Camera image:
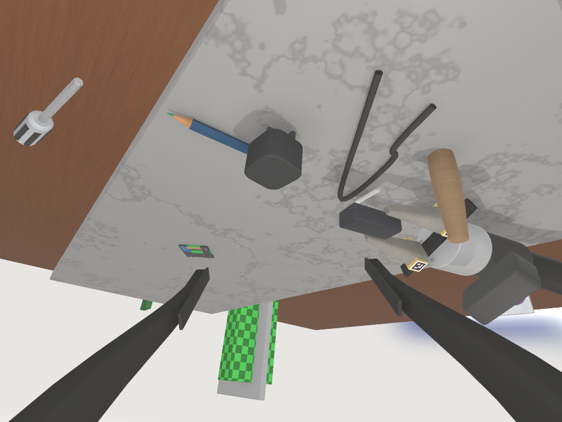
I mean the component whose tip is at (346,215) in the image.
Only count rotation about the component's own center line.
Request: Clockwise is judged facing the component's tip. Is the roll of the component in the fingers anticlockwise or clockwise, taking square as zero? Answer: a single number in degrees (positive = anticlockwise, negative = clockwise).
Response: -24
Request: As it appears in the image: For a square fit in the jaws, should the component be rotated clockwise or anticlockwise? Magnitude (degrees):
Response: Anticlockwise, 24 degrees
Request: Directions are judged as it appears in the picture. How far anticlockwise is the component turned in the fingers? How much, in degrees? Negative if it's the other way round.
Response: -24
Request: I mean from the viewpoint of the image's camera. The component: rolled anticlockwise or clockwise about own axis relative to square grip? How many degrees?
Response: Clockwise, 24 degrees
